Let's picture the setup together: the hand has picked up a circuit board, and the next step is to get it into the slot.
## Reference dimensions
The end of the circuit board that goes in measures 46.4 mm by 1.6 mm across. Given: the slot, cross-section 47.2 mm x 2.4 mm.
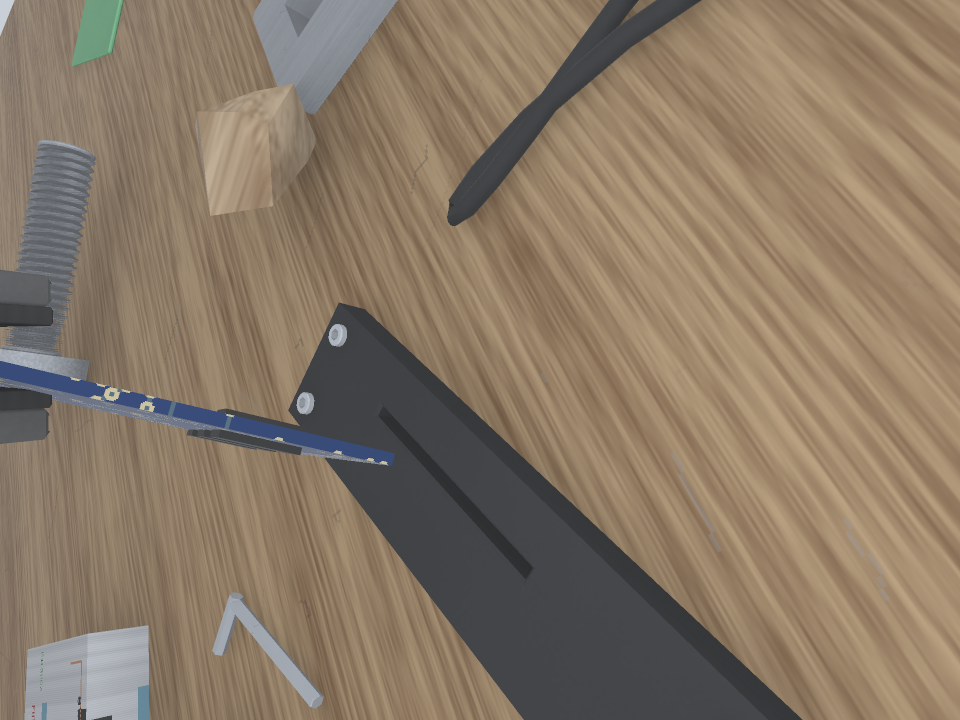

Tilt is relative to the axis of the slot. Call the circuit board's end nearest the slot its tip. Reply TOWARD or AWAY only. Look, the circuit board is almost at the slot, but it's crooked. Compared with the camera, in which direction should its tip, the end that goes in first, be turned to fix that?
AWAY

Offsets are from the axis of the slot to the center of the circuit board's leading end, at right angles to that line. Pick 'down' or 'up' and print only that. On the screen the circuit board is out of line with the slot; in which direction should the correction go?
down

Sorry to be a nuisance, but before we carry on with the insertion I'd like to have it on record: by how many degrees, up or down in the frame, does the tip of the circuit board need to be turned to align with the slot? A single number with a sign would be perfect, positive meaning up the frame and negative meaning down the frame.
+9.8°

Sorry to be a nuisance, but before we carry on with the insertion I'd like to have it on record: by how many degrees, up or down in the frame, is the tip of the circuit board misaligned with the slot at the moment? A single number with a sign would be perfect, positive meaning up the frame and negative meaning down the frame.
-9.8°
